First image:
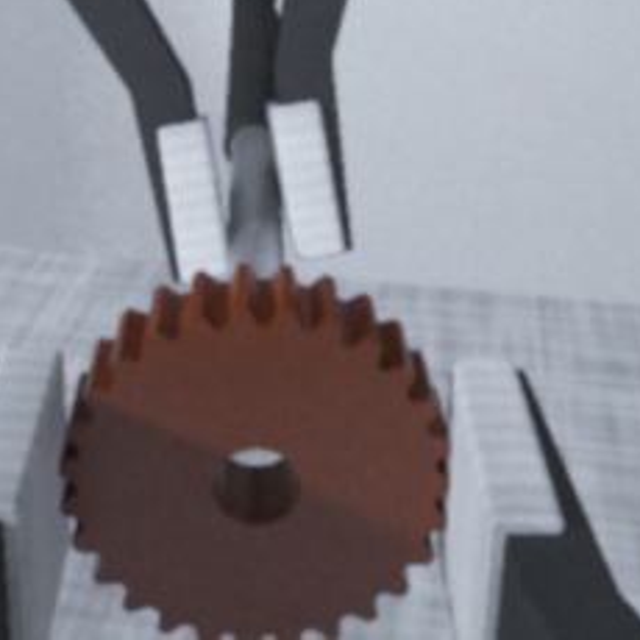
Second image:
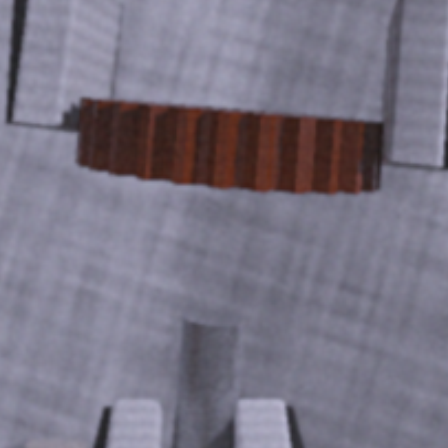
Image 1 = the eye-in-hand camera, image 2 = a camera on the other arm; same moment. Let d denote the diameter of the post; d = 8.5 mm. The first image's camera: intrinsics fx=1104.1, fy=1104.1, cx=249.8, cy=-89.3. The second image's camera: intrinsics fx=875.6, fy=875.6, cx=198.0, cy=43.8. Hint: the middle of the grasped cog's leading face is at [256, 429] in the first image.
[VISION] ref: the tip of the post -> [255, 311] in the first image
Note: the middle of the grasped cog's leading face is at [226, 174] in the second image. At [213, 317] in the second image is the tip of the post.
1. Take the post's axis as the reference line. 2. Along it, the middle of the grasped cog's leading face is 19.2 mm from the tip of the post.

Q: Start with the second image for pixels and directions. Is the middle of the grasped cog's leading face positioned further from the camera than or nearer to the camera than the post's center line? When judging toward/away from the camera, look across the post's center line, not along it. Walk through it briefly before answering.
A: The second image: leading end at [226, 174], post at [213, 317]
The first image: leading end at [256, 429], post at [255, 311]
Let g be the gap along the axis, d the offset away from the second image's camera, and s the offset to the right in the second image
s ≈ 0.3 mm
In the second image it looks 19.3 mm out along the axis: 0.97 g + 0.24 d = 19.3
In the first image it looks 12.7 mm out along the axis: 0.54 g + 0.84 d + 0.09 s = 12.7
Solving: g = 19.2 mm, d = 2.7 mm
Final answer: further
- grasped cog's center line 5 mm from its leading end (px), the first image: [256, 460]
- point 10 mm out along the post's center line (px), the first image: [255, 358]
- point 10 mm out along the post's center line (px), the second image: [219, 243]
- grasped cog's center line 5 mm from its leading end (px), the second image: [229, 138]
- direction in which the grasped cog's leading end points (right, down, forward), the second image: [-0.08, 0.99, -0.06]
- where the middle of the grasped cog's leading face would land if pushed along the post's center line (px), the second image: [215, 312]
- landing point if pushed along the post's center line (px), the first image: [255, 330]
